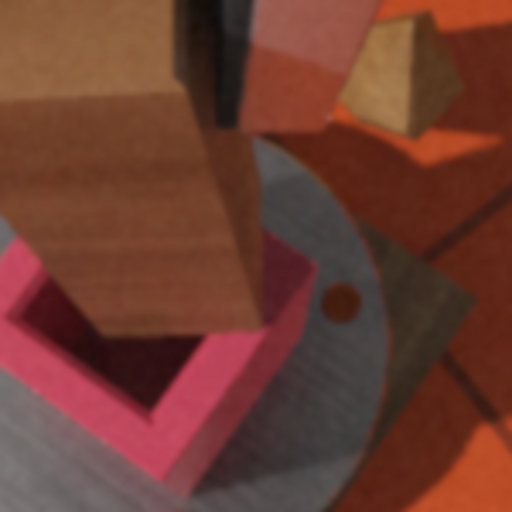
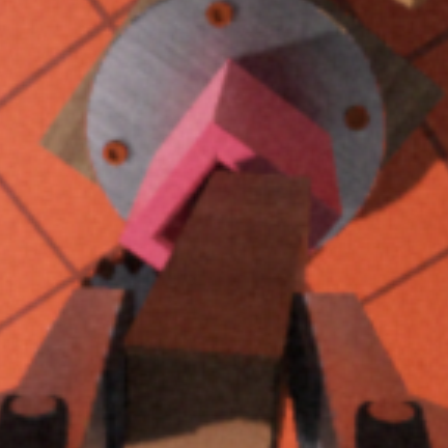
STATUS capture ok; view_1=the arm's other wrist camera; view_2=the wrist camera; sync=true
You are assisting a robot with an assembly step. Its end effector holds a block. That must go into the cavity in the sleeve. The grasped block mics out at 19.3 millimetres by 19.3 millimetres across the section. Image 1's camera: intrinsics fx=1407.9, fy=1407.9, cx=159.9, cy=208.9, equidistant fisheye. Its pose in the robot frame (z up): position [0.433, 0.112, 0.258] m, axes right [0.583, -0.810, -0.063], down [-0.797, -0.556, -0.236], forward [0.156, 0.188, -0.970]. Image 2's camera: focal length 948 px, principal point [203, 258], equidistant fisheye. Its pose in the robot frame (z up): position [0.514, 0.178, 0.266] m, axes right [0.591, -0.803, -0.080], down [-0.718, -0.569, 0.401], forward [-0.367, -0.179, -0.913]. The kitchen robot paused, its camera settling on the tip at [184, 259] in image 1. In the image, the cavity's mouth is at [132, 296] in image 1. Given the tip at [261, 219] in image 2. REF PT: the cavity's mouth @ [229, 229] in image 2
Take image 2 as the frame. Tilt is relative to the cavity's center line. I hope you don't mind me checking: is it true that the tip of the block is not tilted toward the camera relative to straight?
Yes

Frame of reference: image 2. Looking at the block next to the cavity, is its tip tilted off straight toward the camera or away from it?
Its tip is tilted off away from the camera.

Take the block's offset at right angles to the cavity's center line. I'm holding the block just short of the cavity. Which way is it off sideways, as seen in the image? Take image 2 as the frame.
Right.

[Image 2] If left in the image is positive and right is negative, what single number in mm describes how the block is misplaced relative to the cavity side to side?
-6.4 mm

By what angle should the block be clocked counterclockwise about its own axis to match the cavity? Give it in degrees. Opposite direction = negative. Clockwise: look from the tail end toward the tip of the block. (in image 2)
-36

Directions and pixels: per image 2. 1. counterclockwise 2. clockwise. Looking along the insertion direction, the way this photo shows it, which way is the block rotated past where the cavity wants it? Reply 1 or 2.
1

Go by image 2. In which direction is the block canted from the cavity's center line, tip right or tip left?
Right

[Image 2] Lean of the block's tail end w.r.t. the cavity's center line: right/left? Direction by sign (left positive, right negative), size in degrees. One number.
4

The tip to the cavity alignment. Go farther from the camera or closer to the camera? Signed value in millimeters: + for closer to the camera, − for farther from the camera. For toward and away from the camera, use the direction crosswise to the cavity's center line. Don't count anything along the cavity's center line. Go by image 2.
-4.4

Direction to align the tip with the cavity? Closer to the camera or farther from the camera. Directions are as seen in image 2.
Farther

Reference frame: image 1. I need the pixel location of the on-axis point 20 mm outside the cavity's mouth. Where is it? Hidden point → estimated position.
[117, 264]

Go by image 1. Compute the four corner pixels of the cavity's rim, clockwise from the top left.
[114, 183], [249, 276], [151, 413], [16, 315]

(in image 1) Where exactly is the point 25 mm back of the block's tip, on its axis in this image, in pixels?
[156, 199]

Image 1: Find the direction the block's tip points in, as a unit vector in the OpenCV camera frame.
[0.13, 0.29, 0.95]

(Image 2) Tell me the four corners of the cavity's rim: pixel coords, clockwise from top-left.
[218, 161], [300, 221], [238, 293], [158, 237]

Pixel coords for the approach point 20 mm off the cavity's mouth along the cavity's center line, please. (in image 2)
[223, 269]

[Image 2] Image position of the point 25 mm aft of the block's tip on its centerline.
[248, 263]

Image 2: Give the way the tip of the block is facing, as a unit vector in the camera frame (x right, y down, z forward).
[0.15, -0.35, 0.93]

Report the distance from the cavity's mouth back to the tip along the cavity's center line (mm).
3.6

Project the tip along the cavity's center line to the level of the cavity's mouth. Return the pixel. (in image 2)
[262, 212]

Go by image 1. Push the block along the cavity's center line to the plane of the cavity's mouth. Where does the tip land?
[185, 264]
